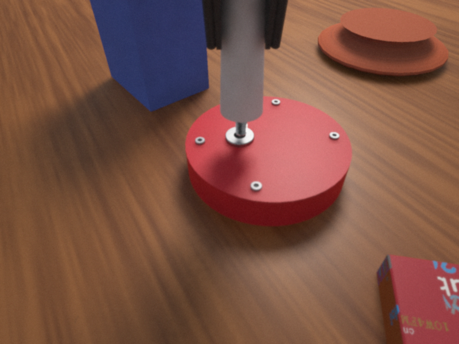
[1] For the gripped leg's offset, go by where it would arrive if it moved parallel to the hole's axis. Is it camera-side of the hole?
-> Yes.

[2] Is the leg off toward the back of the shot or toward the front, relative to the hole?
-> Toward the front

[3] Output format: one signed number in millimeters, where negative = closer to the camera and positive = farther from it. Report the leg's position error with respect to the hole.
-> -2.7
